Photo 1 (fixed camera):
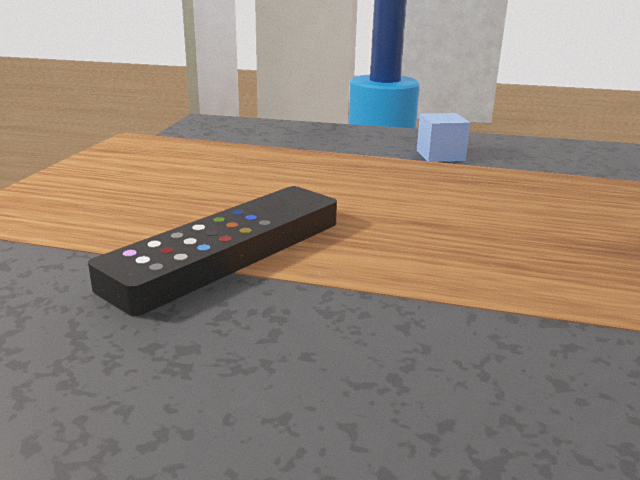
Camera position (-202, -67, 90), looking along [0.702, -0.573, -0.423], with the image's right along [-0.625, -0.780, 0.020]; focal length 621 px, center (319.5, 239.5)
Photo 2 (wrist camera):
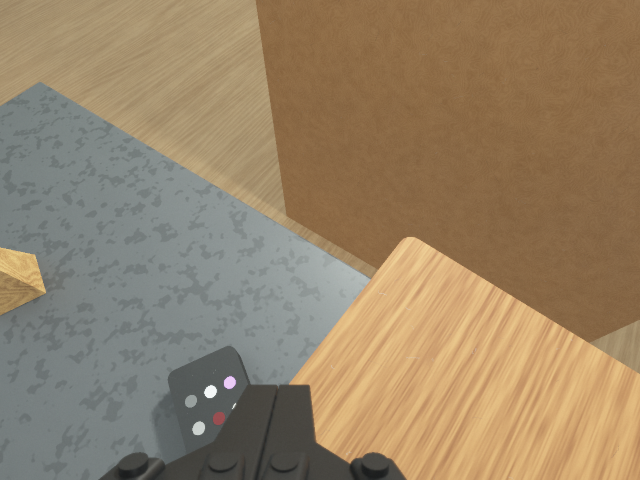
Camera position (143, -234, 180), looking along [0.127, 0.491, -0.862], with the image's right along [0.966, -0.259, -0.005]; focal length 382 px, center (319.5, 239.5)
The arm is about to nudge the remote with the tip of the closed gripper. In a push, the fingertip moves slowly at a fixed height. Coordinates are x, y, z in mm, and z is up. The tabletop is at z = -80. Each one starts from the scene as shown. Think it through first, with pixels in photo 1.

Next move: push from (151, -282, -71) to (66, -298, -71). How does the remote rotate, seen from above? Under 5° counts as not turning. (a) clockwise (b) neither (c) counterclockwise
Center of mass: (227, 240)
Path: (241, 199) to (335, 234)
Looking along the push, its line passes 51 mm left of the center of mass.
Pushing on the left turns it clockwise.
Answer: a

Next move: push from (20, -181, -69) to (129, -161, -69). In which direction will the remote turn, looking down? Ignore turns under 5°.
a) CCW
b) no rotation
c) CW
Center of mass: (227, 240)
Path: (207, 325) to (80, 253)
Looking along the push, its line passes 72 mm left of the center of mass.
Pushing on the left turns it clockwise.
Answer: c

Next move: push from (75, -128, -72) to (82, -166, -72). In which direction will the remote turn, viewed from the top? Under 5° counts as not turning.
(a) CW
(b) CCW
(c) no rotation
Center of mass: (227, 240)
Path: (52, 317) to (122, 288)
Looking along the push, its line passes 4 mm right of the center of mass.
That leaves almost no lever to turn it.
Answer: c

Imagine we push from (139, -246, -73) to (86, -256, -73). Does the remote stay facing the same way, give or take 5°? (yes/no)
Center of mass: (227, 240)
Path: (204, 220) to (262, 244)
Looking along the push, its line passes 13 mm left of the center of mass.
Pushing on the left turns it clockwise.
Answer: no

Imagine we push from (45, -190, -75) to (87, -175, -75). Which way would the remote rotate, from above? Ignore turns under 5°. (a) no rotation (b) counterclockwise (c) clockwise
Center of mass: (227, 240)
Path: (198, 308) to (135, 284)
Looking along the push, its line passes 65 mm left of the center of mass.
Pushing on the left turns it clockwise.
Answer: c
